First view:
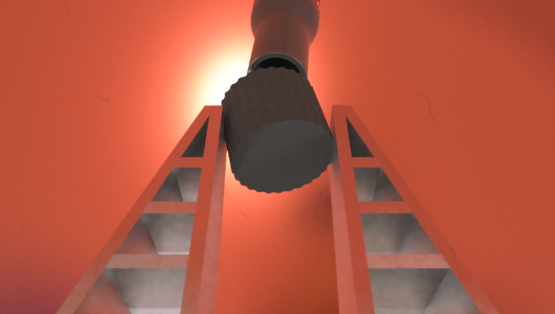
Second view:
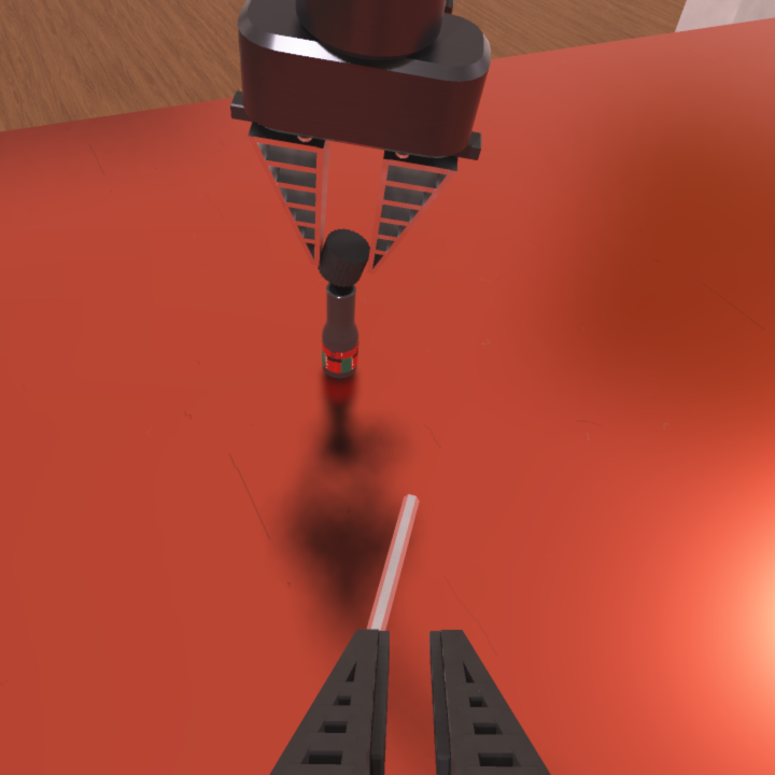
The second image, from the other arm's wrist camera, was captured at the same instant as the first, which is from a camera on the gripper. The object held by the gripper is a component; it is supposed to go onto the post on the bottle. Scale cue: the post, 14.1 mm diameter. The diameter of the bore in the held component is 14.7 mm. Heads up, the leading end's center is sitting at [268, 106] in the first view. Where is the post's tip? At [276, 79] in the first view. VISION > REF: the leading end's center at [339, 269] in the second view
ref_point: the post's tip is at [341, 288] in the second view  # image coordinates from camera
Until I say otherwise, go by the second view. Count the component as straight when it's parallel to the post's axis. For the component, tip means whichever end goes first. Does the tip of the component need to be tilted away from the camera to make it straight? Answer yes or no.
no
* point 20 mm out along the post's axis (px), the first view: [269, 133]

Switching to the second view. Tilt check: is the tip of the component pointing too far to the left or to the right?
left
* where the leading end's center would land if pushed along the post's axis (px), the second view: [338, 287]
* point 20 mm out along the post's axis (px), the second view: [341, 252]
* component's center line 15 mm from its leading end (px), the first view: [283, 157]
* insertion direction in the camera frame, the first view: [0.07, -0.65, 0.76]
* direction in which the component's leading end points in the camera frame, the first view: [-0.21, -0.72, 0.66]
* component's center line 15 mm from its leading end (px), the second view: [348, 246]
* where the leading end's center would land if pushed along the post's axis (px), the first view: [272, 79]
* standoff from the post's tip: 10.6 mm

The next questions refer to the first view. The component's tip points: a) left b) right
a

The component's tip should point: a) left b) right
b
